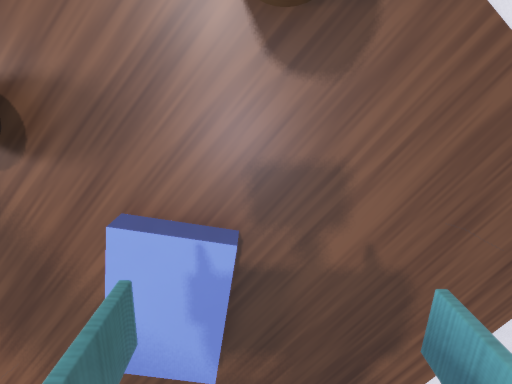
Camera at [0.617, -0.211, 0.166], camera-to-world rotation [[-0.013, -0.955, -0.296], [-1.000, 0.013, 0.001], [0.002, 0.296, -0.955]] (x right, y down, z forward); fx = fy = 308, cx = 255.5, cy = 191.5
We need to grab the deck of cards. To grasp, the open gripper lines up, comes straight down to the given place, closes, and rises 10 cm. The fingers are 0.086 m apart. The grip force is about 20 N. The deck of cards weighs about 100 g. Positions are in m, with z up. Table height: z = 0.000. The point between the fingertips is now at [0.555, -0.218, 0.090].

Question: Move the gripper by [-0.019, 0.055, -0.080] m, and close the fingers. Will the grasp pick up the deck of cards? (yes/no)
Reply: yes

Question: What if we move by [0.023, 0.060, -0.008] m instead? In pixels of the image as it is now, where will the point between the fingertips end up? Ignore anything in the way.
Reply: [82, 237]

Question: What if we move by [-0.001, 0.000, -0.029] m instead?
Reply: [275, 267]

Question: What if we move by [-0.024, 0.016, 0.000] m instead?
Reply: [230, 378]

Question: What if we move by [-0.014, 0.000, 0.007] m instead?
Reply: [283, 371]

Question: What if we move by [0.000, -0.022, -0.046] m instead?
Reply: [324, 243]

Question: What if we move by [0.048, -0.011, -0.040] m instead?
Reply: [303, 134]

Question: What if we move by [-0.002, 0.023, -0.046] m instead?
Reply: [221, 248]
